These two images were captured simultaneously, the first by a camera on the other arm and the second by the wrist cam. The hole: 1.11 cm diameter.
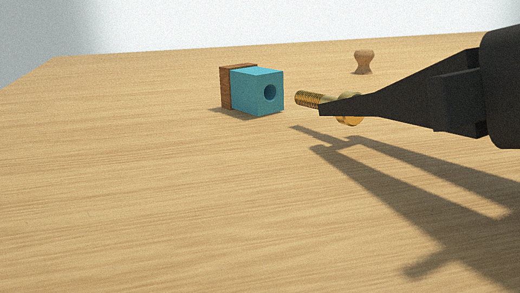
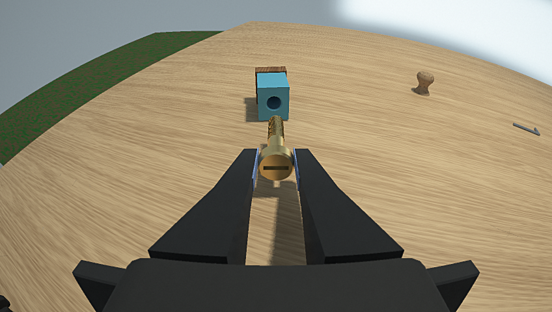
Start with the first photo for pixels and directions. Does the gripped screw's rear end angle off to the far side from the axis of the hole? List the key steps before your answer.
If it were straight, the gripped screw would be seen about 44° from end-on
It's seen about 39° from end-on
Its rear end leans 44 - 39 = 5° to the near side, so its tip points to the far side
Answer: no
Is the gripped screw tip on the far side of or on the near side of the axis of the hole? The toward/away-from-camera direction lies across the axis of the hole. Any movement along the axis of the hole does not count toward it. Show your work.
The first photo: tip at (299, 97), hole at (270, 92)
The second photo: tip at (276, 121), hole at (274, 103)
Let g be the gap along the axis, d the offset away from the first photo's camera, and s the offset downward in the first photo
s ≈ -1.1 mm
In the first photo it looks 18.5 mm out along the axis: 0.65 g + 0.76 d = 18.5
In the second photo it looks -0.6 mm across the axis (right is positive): 0.89 d - 0.45 s = -0.6
Solving: g = 29.9 mm, d = -1.2 mm
Answer: near side
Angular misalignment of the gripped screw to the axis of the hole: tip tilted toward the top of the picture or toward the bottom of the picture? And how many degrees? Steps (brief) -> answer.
Tip at (299, 97)
20 mm back along its center line: (320, 101)
If it were straight, that would be at (322, 102)
The difference has a component of 0.2 px toward the top of the picture
At about 1.68 px/mm, that's 0.2 / 1.68 = 0.1 mm
Its rear end leans asin(0.1 / 20) = 0° that way
Answer: 0°
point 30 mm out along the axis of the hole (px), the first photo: (300, 99)
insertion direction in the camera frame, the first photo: [-0.62, -0.24, 0.75]
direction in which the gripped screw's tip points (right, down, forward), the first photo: [-0.55, -0.23, 0.80]
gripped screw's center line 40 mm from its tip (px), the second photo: (276, 157)
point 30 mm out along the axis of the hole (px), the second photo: (277, 123)
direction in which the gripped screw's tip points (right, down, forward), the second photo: [0.00, -0.58, 0.81]
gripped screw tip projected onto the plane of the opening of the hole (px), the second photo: (272, 101)
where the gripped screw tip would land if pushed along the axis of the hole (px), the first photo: (270, 90)
